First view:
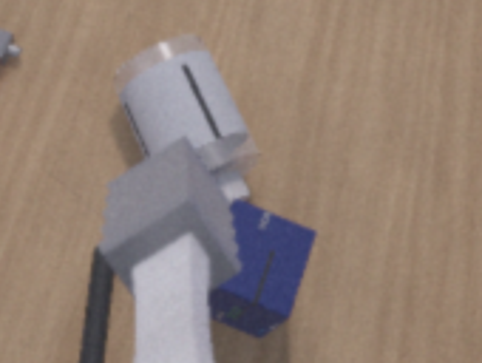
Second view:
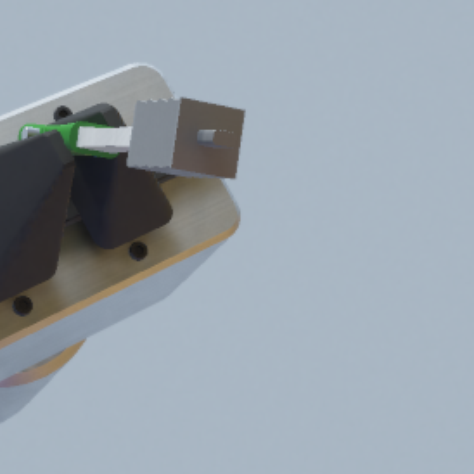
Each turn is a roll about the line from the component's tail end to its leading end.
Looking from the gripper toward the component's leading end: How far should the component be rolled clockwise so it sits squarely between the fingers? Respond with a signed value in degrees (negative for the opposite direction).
31
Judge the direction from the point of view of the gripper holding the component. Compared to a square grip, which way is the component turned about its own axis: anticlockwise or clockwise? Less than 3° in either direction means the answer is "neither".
anticlockwise
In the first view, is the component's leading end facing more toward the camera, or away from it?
away
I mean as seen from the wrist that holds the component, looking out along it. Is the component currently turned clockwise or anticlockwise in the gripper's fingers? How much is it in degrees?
31° anticlockwise
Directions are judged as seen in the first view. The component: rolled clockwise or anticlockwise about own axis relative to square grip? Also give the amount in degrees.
31° anticlockwise
